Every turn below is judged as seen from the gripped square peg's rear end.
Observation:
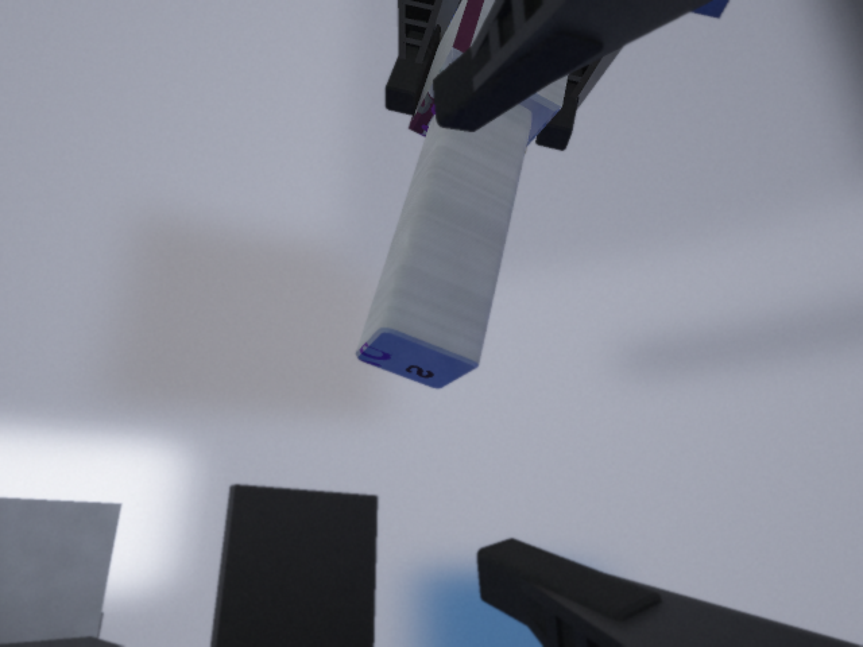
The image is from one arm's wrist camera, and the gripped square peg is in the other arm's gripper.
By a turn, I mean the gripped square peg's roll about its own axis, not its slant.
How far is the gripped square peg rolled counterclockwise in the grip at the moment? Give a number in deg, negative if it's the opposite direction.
19
